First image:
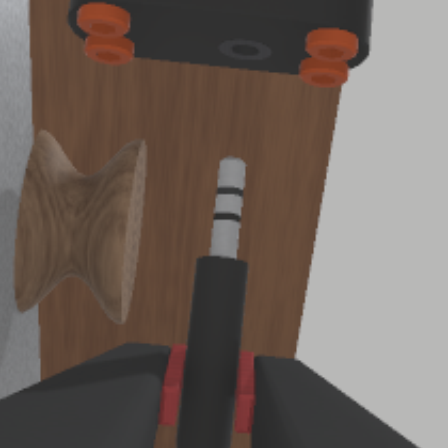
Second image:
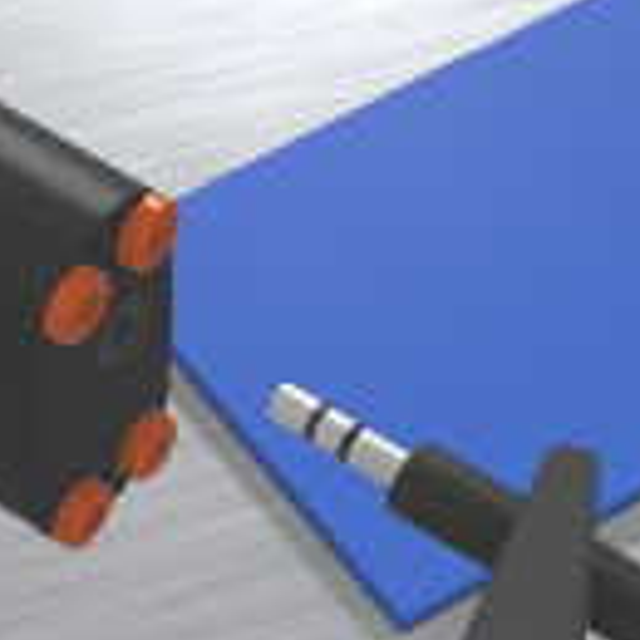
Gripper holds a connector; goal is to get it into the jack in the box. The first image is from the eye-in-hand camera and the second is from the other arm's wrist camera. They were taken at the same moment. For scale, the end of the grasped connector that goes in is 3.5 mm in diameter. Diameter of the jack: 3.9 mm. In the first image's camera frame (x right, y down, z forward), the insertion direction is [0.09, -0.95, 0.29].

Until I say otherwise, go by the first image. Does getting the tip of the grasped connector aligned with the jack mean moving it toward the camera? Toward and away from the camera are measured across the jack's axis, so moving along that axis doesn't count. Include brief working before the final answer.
The first image: tip at (233,159), jack at (245,49)
The second image: tip at (275,397), jack at (121,332)
Let g be the gap along the axis, d the offset away from the first image's camera, and s the offset to the right in the first image
s ≈ 0.0 mm
In the first image it looks 14.8 mm out along the axis: 0.93 g + 0.37 d = 14.8
In the second image it looks -1.9 mm across the axis (down is positive): -0.84 d - 0.54 s = -1.9
Solving: g = 15.0 mm, d = 2.3 mm
Answer: Yes
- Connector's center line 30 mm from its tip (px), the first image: (209,385)
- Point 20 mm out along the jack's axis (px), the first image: (230,191)
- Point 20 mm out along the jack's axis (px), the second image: (307,442)
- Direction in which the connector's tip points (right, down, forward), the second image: [-0.79, -0.51, 0.33]
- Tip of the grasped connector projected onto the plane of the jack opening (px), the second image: (137,316)
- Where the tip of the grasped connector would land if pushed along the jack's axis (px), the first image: (244,56)
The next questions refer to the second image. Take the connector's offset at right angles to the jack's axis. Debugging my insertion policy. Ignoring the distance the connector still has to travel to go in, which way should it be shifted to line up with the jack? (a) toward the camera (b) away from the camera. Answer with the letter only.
a
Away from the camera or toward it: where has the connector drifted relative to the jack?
Away from it
